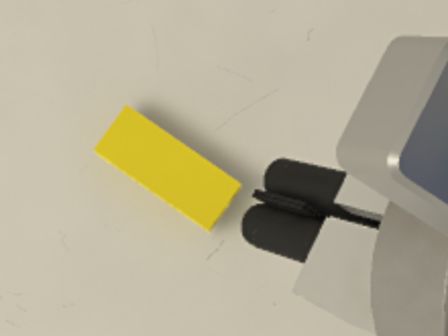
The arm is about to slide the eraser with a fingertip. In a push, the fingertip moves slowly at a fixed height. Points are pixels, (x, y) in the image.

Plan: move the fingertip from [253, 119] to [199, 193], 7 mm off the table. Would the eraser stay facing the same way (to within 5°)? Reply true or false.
false
